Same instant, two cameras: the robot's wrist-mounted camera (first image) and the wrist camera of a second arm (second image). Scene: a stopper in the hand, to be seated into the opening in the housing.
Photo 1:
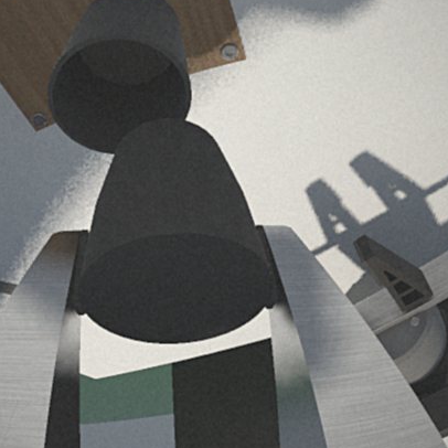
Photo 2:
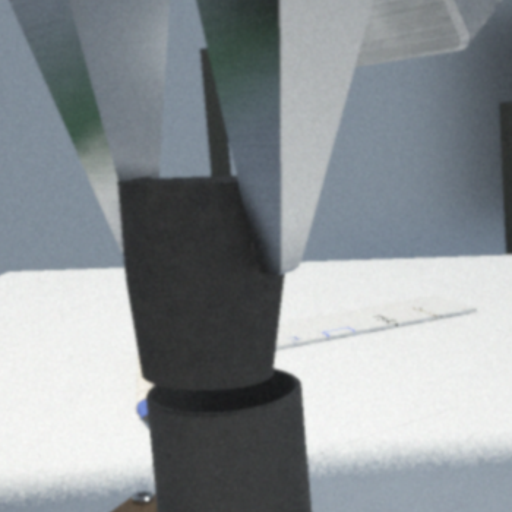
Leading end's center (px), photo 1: [168, 165]
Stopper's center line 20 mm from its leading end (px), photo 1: [171, 220]
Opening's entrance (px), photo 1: [118, 100]
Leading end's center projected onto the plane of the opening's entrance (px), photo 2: [211, 415]
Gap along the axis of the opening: 9 mm
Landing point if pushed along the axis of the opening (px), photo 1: [167, 143]
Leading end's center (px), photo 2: [207, 372]
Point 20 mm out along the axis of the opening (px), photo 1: [112, 148]
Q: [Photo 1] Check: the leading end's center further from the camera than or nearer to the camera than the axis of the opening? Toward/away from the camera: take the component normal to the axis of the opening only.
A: Further
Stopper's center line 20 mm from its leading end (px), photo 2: [204, 278]
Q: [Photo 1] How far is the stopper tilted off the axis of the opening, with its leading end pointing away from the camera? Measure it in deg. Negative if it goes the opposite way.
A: 5
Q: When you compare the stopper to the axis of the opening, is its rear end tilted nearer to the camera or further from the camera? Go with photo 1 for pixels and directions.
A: Nearer
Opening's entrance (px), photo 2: [223, 387]
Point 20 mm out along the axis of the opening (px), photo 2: [215, 302]
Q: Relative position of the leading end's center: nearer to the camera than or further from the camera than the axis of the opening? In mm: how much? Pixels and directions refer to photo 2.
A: Nearer, 18 mm
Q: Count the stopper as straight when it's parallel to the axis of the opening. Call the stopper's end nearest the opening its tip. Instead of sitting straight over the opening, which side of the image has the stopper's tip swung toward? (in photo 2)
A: Left
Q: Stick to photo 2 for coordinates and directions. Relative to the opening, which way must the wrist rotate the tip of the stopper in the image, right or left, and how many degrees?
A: Right, 4 degrees
